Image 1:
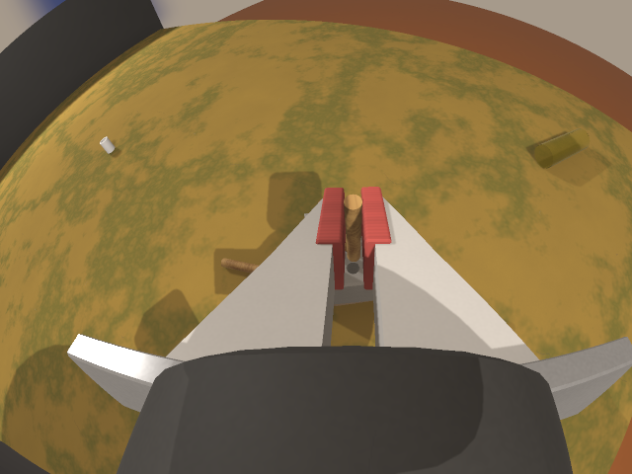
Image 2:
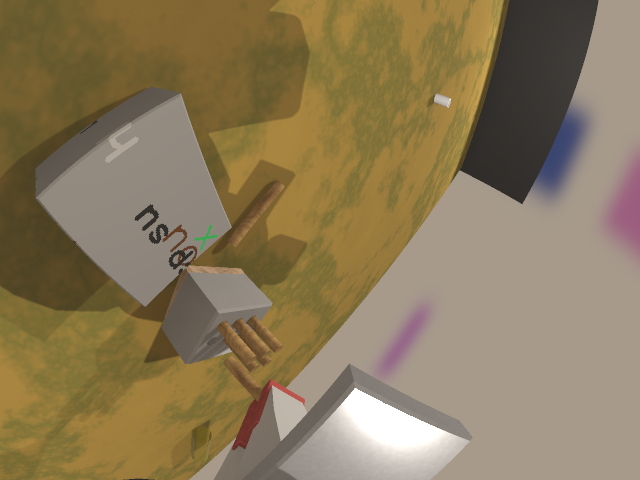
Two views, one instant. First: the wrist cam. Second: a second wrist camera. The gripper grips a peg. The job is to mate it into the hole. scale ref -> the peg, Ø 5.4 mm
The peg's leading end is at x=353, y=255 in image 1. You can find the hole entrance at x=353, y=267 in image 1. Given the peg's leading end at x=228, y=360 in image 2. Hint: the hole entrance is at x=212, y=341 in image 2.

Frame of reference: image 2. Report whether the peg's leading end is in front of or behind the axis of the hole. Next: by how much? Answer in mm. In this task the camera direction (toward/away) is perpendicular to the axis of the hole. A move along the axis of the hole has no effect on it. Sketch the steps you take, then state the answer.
Image 2: leading end at x=228, y=360, hole at x=212, y=341
Image 1: leading end at x=353, y=255, hole at x=353, y=267
Let g be the gap along the axis, d the offset away from image 2's camera, and s the offset to the right in image 2
s ≈ 0.3 mm
In image 2 it looks 10.9 mm out along the axis: 0.92 g + 0.4 d = 10.9
In image 1 it looks 5.0 mm out along the axis: 0.43 g + 0.81 d + 0.4 s = 5.0
Solving: g = 12.0 mm, d = -0.3 mm
=> In front, 0.3 mm
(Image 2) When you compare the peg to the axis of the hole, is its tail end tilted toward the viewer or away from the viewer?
Toward
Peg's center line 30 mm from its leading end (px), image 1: x=353, y=217
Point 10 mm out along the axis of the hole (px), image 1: x=354, y=257
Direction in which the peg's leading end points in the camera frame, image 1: [0.13, 0.46, 0.88]
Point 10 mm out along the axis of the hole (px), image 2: x=225, y=357
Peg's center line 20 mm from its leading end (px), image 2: x=258, y=393
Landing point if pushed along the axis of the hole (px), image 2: x=212, y=340
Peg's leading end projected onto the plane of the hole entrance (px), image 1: x=351, y=268
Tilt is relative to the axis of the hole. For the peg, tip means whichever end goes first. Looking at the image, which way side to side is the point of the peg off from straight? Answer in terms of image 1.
Right
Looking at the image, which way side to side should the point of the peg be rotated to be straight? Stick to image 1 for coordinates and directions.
Left
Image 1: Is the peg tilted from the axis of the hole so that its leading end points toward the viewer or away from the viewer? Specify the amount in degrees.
Away, 5°
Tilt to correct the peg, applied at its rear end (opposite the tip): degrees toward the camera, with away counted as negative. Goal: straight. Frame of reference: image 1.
-5°
